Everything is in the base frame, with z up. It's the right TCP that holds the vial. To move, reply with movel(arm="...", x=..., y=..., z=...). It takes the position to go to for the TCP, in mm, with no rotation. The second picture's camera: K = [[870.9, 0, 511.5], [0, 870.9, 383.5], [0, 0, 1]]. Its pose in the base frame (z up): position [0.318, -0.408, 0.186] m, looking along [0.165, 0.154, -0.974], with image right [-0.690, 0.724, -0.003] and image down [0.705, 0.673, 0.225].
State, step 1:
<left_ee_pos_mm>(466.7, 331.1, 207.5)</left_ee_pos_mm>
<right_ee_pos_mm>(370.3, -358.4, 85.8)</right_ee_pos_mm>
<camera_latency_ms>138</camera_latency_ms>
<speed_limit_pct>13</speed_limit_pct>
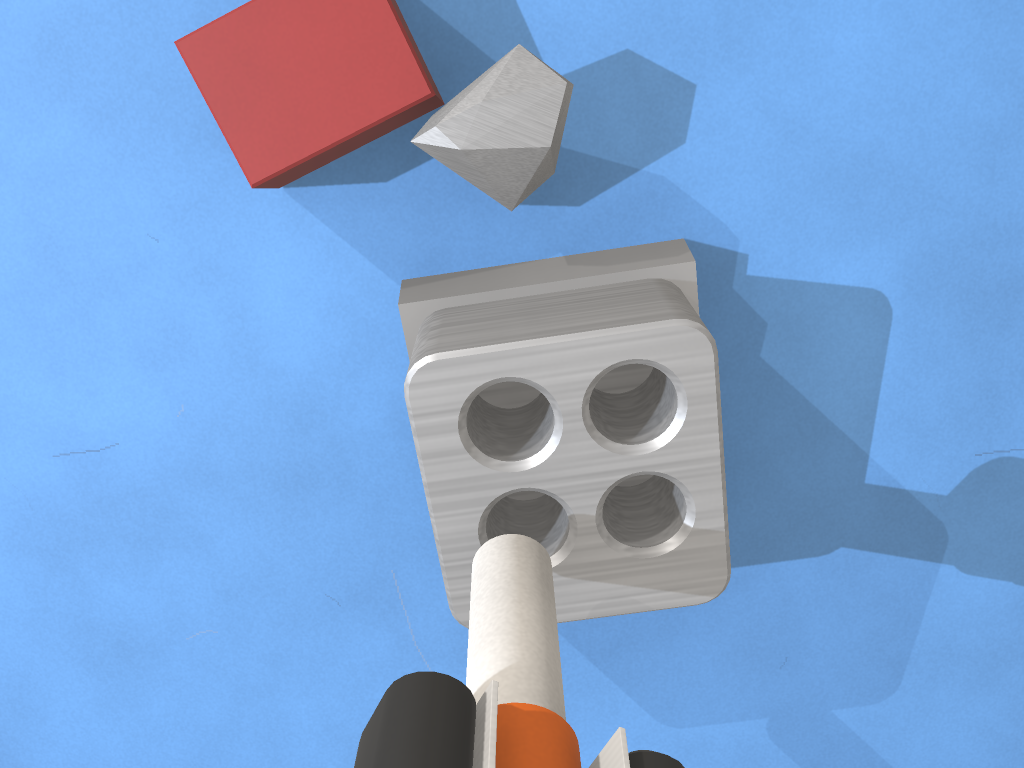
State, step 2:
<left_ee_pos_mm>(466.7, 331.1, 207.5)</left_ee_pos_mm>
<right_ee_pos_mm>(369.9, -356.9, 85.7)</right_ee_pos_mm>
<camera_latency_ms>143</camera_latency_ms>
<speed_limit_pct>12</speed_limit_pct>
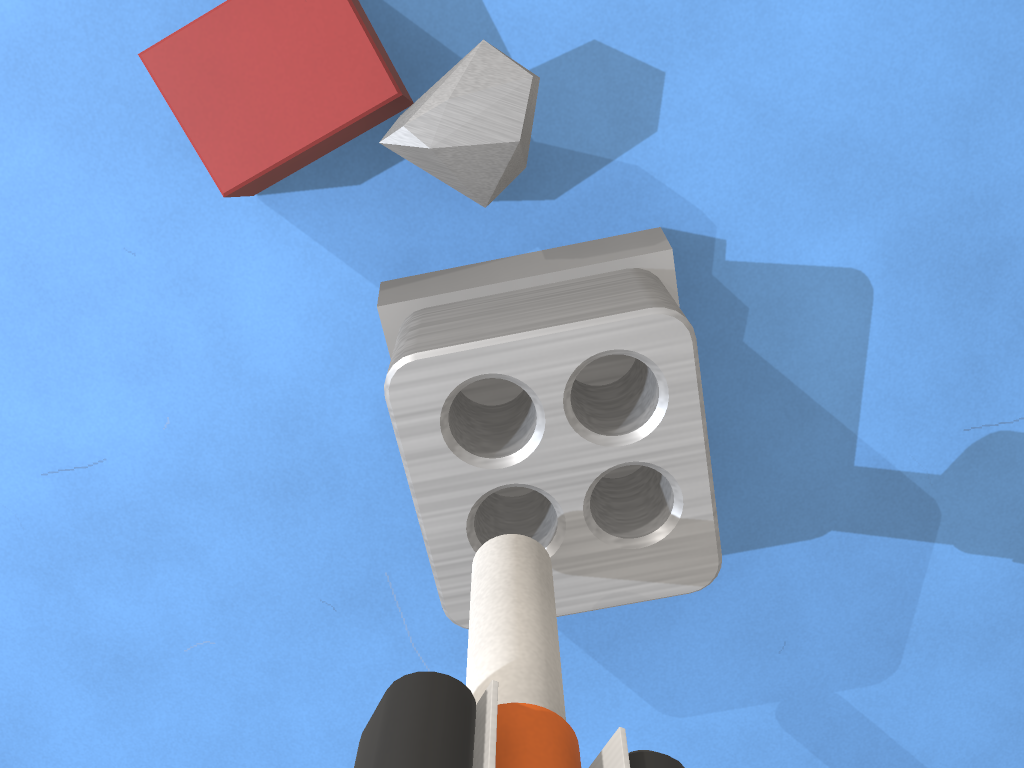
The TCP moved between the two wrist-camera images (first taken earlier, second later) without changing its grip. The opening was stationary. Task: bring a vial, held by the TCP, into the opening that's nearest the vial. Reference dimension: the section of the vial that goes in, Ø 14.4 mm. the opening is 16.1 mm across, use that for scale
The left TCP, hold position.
movel(arm="left", x=466.7, y=331.1, z=207.5)
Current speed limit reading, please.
12%
